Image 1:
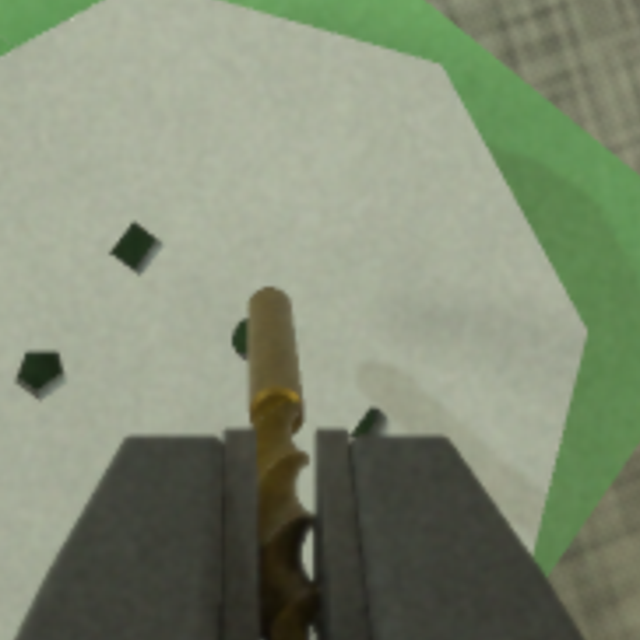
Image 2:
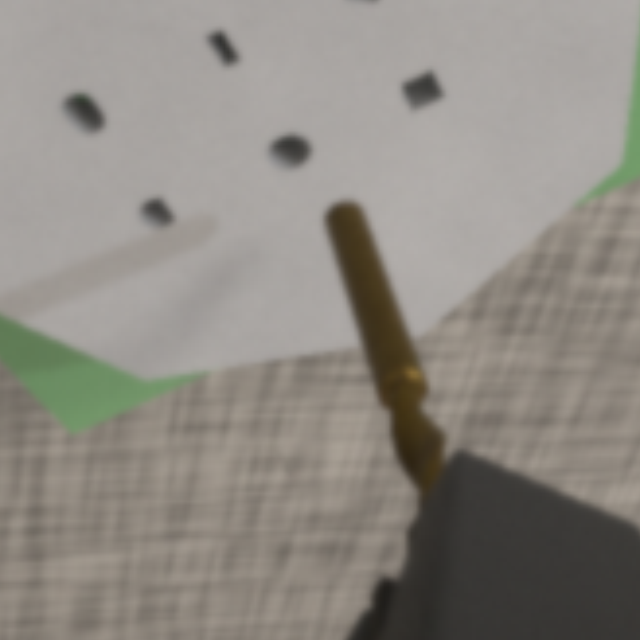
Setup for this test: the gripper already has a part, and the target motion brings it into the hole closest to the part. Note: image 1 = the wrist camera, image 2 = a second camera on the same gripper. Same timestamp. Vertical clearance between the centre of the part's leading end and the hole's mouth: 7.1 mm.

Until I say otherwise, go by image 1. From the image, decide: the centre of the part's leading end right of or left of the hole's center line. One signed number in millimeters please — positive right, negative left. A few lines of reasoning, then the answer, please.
Leading end at (269, 307), hole at (254, 339)
Gap along the axis ≈ 7.1 mm
Pushed straight in, it lands at (250, 295)
Its miss has a component of 4.5 px left
Scale that way ≈ 12.35 px/mm
Offset = 4.5 / 12.35 = 0.4 mm
Final answer: -0.4
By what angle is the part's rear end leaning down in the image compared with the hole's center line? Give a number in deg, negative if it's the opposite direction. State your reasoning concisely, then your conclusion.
Leading end at (269, 307)
50 mm back along its center line: (290, 614)
If it were straight, that would be at (511, 468)
The difference has a component of 142.6 px down in the image
At about 22.97 px/mm, that's 142.6 / 22.97 = 6.2 mm
Its rear end leans asin(6.2 / 50) = 7° that way, so its leading end points up in the image
Final answer: 7
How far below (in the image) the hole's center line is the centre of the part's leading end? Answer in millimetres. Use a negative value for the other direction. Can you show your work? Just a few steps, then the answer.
Leading end at (269, 307), hole at (254, 339)
Gap along the axis ≈ 7.1 mm
Pushed straight in, it lands at (250, 295)
Its miss has a component of 44.3 px up in the image
Scale that way ≈ 12.65 px/mm
Offset = 44.3 / 12.65 = 3.5 mm
Final answer: -3.5
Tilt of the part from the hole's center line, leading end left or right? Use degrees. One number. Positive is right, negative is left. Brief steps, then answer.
Leading end at (269, 307)
50 mm back along its center line: (290, 614)
If it were straight, that would be at (511, 468)
The difference has a component of 212.6 px left
At about 21.88 px/mm, that's 212.6 / 21.88 = 9.7 mm
Its rear end leans asin(9.7 / 50) = 11° that way, so its leading end points right
Final answer: 11
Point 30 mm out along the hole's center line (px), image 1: (355, 418)
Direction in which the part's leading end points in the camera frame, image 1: [0.00, -0.07, 1.00]
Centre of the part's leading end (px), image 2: (344, 217)
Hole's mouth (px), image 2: (289, 152)
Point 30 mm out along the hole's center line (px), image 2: (358, 437)
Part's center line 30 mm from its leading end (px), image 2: (423, 451)
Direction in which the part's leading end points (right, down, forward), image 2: [-0.22, -0.41, 0.89]
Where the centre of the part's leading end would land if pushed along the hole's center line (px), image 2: (328, 160)
